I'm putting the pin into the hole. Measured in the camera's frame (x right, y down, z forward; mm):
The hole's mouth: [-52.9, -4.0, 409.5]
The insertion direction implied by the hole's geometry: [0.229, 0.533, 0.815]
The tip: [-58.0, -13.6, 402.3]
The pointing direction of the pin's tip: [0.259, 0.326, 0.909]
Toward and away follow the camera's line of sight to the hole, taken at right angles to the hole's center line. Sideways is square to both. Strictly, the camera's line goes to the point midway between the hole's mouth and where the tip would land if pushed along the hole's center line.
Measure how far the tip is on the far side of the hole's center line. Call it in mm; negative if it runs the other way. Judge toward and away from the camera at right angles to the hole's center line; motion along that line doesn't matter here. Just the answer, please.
4.7
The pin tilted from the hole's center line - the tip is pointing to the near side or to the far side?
far side
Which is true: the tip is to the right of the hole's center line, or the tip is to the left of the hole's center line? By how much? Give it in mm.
0.1 mm left
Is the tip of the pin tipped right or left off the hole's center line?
right
